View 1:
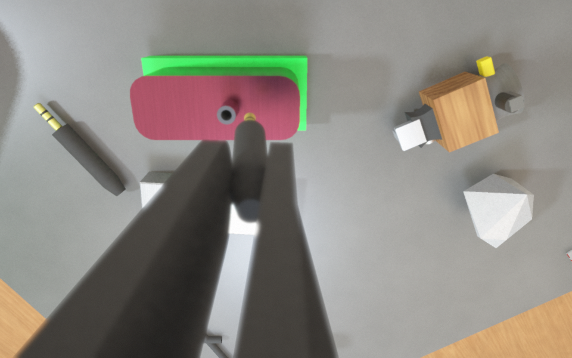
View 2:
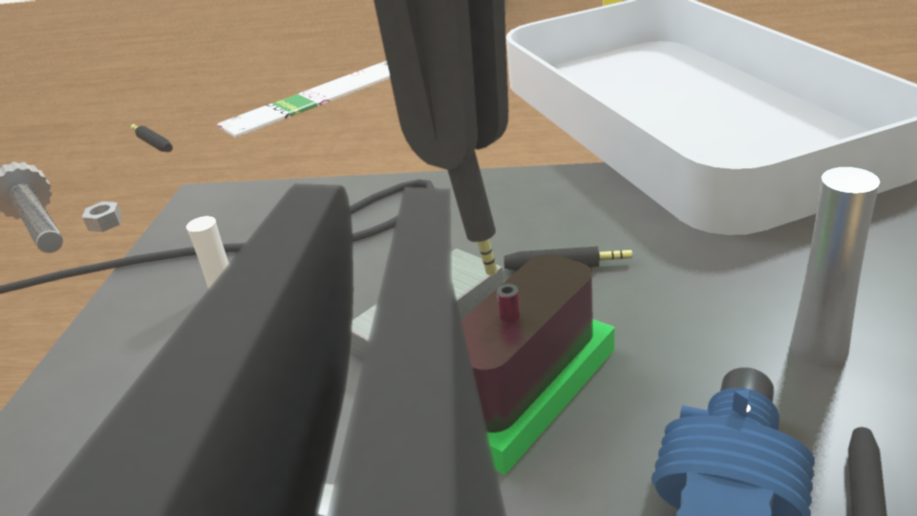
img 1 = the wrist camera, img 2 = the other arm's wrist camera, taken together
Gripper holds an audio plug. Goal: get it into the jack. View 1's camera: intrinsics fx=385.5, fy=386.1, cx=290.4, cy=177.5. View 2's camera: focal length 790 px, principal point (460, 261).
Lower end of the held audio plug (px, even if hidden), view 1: (249, 117)
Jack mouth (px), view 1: (226, 115)
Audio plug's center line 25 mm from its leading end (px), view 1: (250, 150)
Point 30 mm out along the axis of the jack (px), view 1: (209, 141)
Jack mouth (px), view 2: (507, 290)
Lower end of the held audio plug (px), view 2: (492, 272)
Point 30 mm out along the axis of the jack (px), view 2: (499, 206)
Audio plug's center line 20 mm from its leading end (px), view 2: (476, 215)
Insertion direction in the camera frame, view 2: [0.11, 0.83, 0.55]
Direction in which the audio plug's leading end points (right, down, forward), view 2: [0.24, 0.80, 0.55]
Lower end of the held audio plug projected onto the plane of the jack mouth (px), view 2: (495, 308)
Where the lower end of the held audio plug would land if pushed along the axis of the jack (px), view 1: (253, 108)
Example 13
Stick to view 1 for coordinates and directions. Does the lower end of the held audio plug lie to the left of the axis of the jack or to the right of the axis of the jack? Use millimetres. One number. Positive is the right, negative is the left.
9
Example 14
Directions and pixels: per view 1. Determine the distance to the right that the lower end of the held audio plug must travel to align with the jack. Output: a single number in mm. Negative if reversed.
-9
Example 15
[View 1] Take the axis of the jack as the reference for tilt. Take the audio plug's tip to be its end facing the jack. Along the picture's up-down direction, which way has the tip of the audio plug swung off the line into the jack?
Upward
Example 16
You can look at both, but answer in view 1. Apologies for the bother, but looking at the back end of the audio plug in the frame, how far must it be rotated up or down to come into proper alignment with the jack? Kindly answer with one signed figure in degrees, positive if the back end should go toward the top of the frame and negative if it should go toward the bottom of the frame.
+6°
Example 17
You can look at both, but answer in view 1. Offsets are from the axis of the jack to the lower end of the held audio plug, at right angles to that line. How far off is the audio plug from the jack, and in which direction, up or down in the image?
2 mm up
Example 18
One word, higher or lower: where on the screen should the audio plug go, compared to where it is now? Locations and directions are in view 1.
lower
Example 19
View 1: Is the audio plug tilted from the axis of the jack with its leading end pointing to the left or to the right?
Left
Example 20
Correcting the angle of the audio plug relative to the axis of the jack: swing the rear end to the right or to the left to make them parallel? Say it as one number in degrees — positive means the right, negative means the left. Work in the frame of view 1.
-5
